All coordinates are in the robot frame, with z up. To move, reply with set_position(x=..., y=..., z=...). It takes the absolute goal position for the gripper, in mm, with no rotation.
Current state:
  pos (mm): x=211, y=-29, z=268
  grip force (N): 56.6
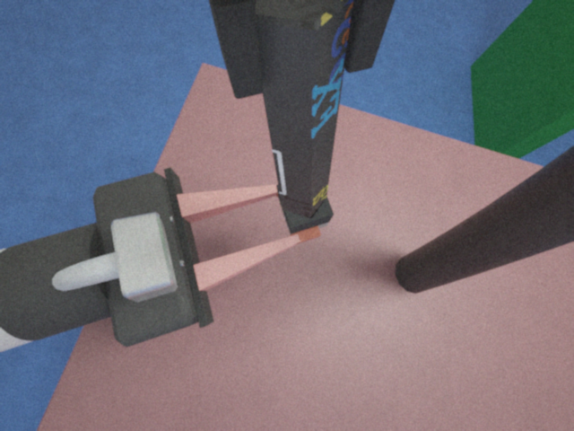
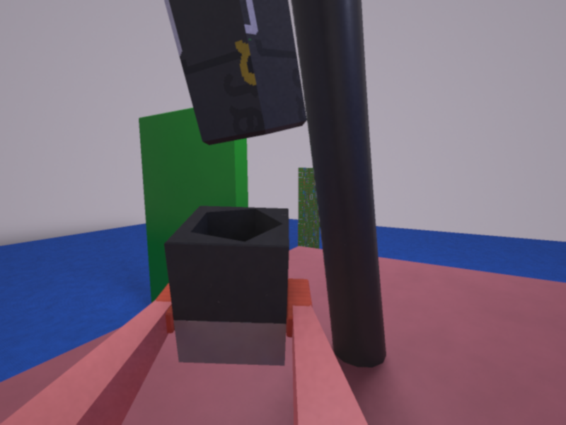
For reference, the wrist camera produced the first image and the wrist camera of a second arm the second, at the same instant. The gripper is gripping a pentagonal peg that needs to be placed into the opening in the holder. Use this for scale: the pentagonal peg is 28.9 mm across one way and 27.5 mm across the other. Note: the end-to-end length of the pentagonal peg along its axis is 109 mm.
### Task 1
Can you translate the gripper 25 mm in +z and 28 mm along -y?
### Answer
set_position(x=211, y=-57, z=293)
